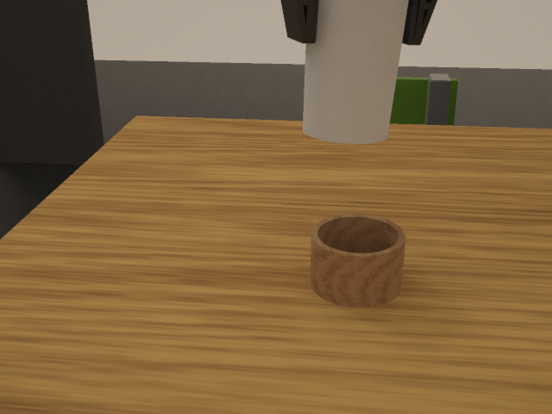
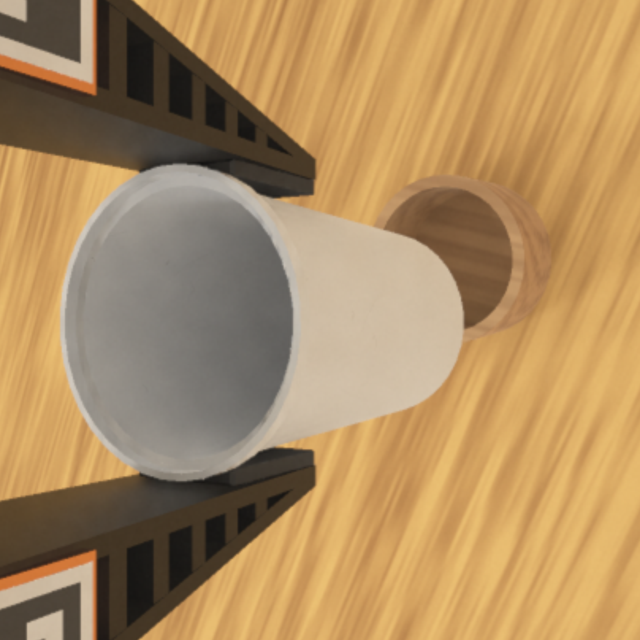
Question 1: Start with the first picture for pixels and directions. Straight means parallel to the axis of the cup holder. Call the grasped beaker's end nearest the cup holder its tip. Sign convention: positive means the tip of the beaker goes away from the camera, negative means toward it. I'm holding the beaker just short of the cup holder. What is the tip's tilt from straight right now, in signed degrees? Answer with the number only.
-4.1

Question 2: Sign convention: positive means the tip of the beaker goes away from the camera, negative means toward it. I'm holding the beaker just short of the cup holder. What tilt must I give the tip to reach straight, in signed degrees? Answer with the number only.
4.1

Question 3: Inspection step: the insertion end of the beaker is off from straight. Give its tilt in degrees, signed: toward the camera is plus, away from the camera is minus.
4.1°

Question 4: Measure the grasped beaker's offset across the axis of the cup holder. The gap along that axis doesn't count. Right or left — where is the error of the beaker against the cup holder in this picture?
Left

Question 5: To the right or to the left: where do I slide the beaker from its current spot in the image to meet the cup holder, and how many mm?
To the right, 7.3 mm

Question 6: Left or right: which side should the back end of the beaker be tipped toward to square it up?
Left

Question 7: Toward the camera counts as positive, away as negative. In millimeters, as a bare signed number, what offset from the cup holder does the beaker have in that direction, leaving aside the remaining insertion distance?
11.8

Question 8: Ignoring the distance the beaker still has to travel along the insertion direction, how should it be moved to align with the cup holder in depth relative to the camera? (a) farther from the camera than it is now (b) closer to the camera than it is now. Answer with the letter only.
a
